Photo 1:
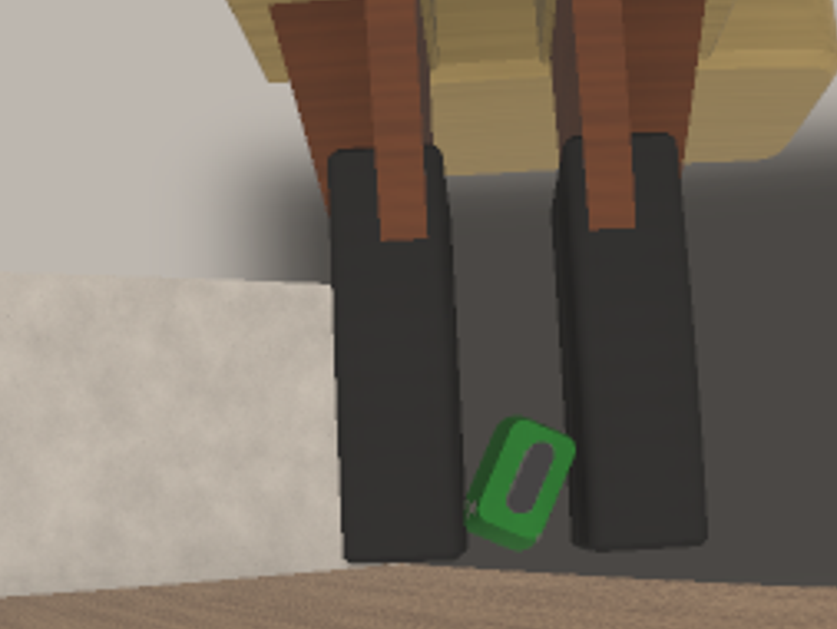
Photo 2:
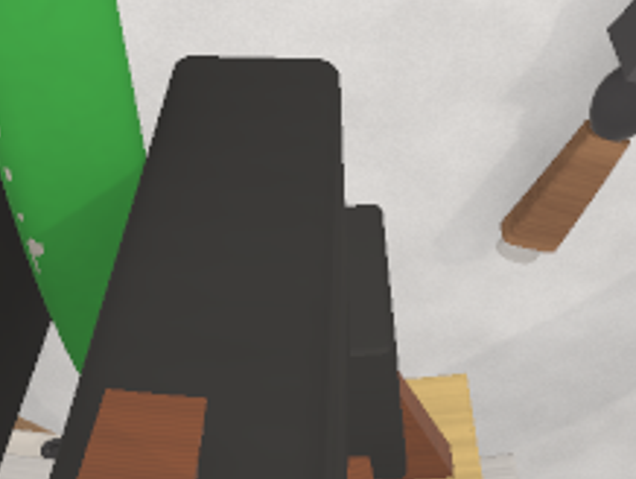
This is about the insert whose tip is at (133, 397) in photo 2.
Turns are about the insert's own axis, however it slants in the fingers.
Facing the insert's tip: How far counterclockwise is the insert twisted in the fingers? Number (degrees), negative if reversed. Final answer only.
-26
